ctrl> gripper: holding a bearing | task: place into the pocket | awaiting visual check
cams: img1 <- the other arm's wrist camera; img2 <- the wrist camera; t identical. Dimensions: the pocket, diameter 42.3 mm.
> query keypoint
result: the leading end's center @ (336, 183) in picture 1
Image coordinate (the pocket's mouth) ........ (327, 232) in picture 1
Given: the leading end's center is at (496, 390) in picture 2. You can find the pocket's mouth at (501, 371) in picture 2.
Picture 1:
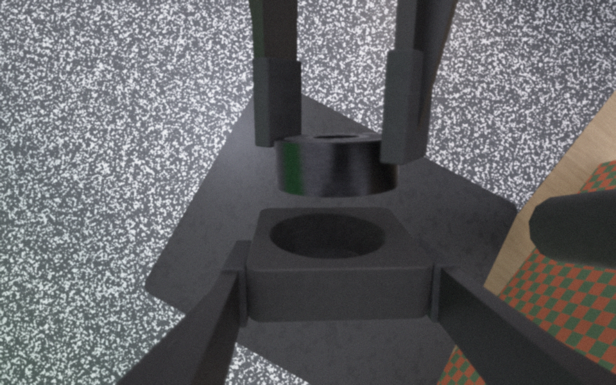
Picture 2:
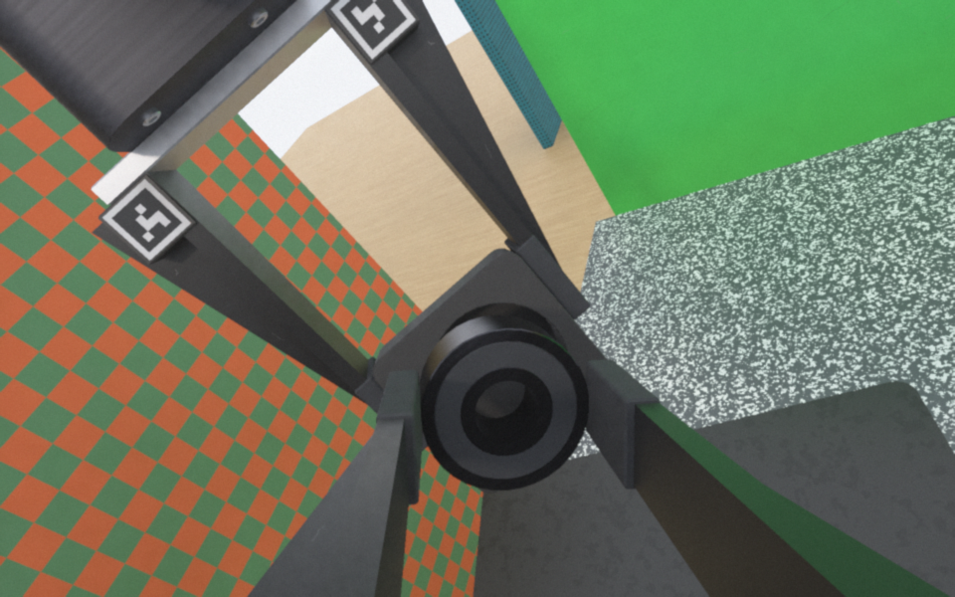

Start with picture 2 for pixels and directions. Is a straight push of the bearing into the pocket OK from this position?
No. Tilt the bearing's rear end 3° left and 2° to the near side, pivoting on its leading end. Move the bearing 3.3 mm right and 1.9 mm to the far side. Then slide it straight in.
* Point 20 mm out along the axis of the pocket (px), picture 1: (328, 179)
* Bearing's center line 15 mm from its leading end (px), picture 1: (336, 139)
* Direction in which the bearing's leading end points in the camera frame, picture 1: [0.03, 0.97, 0.23]
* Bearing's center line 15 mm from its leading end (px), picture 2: (506, 410)
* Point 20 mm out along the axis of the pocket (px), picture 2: (510, 392)
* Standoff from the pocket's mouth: 19.4 mm
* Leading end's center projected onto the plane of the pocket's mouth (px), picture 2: (489, 369)
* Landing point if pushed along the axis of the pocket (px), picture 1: (335, 235)

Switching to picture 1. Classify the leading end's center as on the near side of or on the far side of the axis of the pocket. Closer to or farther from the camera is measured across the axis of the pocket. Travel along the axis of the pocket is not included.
Near side
